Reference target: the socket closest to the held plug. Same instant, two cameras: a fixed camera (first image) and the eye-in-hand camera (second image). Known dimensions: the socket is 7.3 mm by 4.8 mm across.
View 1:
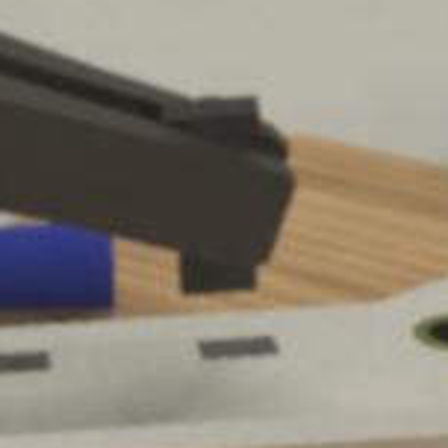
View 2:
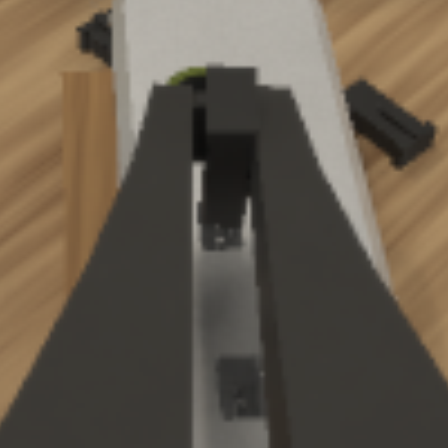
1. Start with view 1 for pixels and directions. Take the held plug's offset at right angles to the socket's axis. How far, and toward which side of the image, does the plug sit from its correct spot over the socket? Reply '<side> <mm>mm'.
left 1.8mm

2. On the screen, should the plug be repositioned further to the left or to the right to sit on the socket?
It should be repositioned further to the right.

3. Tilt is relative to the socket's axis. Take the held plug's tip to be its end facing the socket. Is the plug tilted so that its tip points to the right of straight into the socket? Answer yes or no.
yes
